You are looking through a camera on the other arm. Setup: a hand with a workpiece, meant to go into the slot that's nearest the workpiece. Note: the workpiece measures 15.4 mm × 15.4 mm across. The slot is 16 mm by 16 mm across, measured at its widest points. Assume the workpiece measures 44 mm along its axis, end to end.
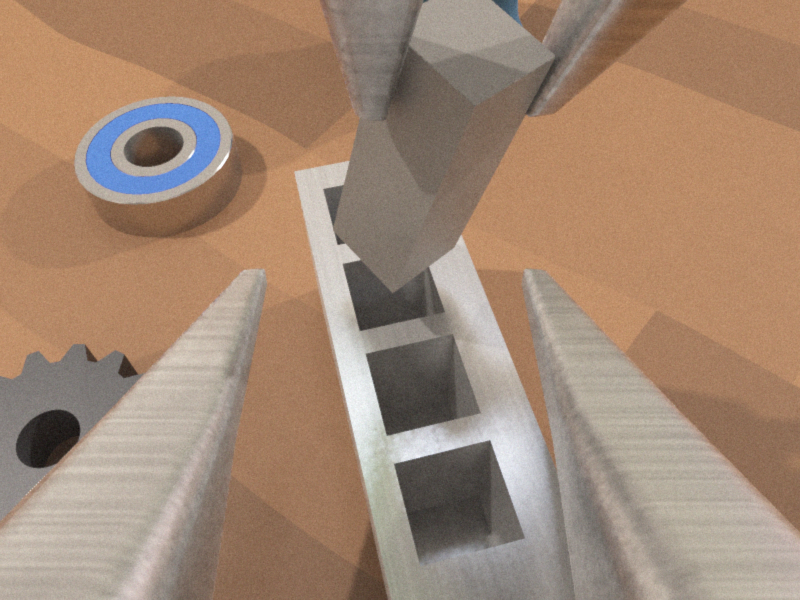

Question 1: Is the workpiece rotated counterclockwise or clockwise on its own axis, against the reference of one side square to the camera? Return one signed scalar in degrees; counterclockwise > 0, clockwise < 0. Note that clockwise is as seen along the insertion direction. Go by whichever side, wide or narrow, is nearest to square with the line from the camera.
-29
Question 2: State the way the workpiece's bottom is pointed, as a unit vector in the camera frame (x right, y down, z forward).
[-0.21, 0.47, 0.85]
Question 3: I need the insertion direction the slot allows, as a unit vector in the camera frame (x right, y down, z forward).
[0.03, 0.58, 0.81]
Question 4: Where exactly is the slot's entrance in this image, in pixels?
[392, 287]
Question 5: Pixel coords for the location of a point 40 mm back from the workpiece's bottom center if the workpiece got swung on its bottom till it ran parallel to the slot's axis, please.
[385, 34]
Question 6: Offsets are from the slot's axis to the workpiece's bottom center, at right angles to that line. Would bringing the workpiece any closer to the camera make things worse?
No
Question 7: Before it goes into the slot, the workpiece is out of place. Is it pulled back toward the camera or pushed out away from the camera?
Pushed out
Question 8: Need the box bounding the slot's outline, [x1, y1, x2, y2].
[342, 247, 445, 331]
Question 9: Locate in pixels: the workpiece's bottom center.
[394, 239]
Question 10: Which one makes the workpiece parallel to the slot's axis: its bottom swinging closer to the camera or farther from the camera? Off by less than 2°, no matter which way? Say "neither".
closer
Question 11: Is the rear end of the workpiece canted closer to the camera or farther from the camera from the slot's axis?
closer
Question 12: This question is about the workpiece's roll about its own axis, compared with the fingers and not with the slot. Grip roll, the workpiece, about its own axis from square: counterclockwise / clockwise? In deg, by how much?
counterclockwise, 30°
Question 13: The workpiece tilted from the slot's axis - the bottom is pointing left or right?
left
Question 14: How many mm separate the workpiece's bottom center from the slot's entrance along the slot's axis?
12.1 mm
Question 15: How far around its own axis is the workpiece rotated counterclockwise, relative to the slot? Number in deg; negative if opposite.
30
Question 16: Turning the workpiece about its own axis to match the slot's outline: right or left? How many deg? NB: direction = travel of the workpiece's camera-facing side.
left, 30°
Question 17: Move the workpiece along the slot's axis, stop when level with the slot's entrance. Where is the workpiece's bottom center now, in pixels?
[396, 280]
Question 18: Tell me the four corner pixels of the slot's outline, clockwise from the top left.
[342, 263], [422, 247], [445, 312], [359, 331]
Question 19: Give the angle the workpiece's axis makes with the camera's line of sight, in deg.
36°
